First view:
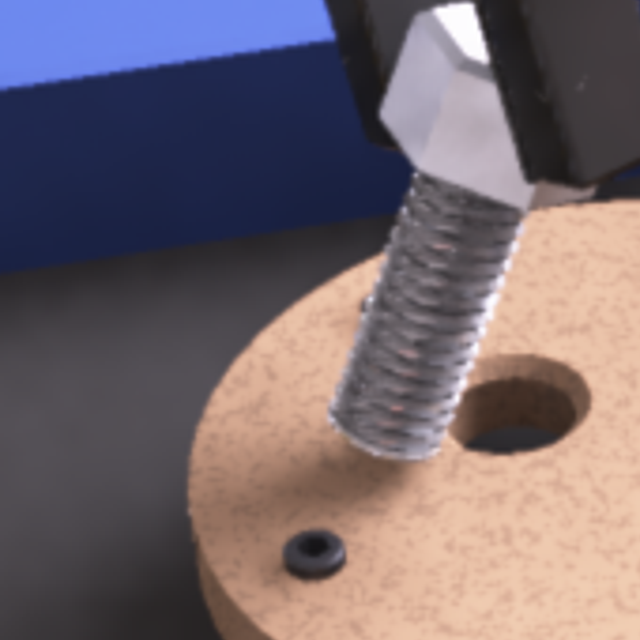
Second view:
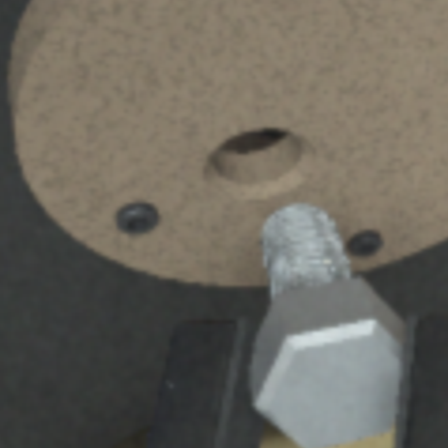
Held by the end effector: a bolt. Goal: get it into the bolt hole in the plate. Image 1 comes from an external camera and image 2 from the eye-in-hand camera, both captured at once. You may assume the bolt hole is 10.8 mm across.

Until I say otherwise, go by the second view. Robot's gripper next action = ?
Tilt the bolt's rear end 26 deg away from the camera, pivoting on its leading end. Shift the bolt 2 mm left and 12 mm towards the camera. Then push it straight in.
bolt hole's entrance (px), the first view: [509, 403]
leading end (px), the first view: [382, 432]
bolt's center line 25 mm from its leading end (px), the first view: [482, 163]
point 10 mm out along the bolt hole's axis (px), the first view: [501, 306]
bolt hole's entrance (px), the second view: [261, 165]
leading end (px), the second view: [298, 235]
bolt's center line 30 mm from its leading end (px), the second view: [334, 362]
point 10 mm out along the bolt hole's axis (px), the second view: [279, 228]
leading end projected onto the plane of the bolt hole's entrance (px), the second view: [293, 216]
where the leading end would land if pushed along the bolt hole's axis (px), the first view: [385, 463]
